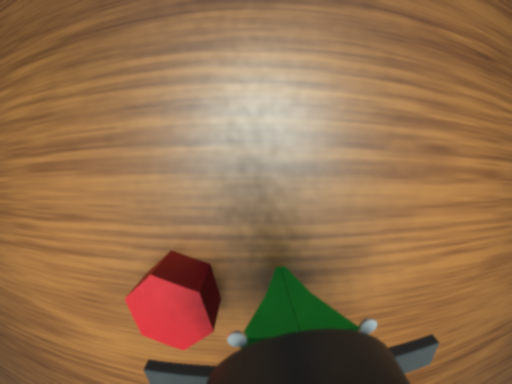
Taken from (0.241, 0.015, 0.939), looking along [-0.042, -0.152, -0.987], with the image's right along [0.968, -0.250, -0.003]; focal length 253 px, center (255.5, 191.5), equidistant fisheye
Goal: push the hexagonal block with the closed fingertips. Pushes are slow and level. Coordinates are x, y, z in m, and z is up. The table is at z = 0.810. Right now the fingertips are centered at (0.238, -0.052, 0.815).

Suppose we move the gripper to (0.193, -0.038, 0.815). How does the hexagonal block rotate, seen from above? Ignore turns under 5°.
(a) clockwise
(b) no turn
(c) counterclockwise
c

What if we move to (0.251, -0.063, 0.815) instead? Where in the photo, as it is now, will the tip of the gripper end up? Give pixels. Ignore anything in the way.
(307, 285)
